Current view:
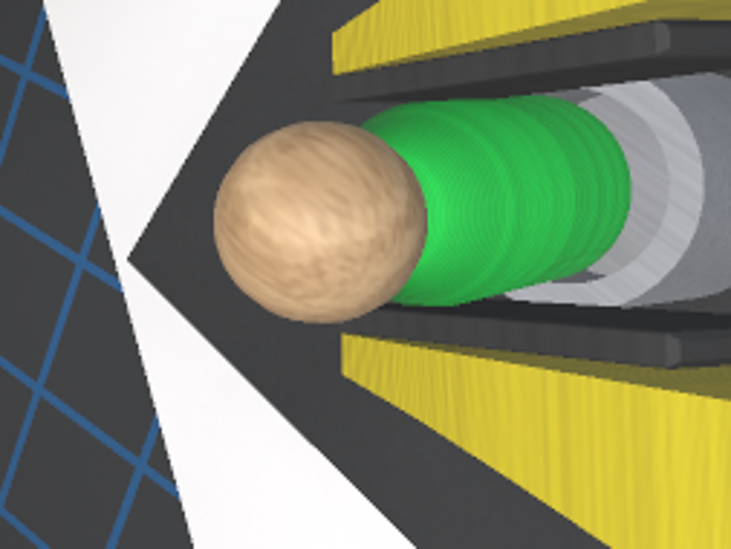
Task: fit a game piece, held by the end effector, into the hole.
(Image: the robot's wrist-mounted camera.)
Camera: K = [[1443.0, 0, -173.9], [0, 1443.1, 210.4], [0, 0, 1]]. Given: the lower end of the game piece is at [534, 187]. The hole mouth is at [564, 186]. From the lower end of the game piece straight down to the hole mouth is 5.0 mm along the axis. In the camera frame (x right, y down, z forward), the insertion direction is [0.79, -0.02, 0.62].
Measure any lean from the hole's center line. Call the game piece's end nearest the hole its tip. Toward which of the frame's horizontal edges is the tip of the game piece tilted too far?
Toward the top edge
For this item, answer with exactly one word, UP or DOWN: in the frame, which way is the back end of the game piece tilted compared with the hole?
DOWN
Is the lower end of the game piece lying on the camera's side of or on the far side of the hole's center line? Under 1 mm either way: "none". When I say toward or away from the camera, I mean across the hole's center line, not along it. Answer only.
none
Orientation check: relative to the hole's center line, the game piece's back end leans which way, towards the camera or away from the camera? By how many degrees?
Towards, 2°
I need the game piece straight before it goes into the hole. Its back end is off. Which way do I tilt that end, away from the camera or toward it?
Away from the camera.
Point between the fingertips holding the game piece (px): [406, 202]
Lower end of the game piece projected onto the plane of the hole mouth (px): [563, 187]
